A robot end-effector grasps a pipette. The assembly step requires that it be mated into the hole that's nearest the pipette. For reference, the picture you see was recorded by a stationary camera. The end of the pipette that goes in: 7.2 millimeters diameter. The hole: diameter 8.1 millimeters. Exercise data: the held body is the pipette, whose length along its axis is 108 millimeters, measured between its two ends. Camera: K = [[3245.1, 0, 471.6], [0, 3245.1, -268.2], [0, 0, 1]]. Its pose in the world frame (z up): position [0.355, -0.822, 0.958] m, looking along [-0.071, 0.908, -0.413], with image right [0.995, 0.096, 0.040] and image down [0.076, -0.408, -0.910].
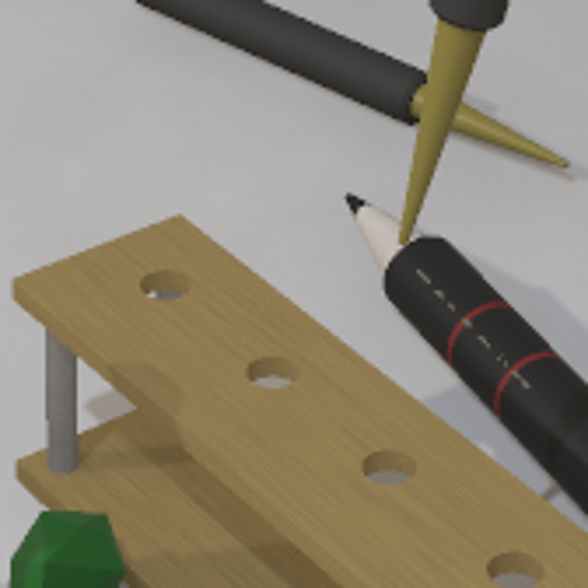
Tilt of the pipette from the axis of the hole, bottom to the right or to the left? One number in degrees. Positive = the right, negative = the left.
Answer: -12
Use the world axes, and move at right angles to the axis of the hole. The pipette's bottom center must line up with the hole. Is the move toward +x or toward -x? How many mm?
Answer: -x, 1 mm
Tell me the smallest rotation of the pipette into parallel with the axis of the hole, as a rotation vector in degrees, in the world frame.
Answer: [9, -11, 0]
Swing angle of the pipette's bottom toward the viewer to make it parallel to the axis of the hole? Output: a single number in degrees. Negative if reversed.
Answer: -8
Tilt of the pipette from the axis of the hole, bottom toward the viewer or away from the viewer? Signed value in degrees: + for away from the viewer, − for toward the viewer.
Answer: -8
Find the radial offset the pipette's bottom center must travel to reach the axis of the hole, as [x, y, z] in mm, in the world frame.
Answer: [-0.7, -0.9, 0.0]
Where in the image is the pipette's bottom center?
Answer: [402, 243]
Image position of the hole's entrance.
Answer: [389, 467]
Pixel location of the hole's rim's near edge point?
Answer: [388, 484]
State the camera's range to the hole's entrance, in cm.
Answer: 48.4 cm
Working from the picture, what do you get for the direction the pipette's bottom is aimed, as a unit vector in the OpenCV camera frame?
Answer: [-0.25, 0.93, 0.27]
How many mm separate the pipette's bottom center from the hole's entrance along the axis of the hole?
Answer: 38 mm
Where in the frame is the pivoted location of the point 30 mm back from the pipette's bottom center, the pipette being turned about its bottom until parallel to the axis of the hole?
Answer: [409, 58]
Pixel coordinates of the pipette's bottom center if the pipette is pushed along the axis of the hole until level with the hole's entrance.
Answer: [394, 463]
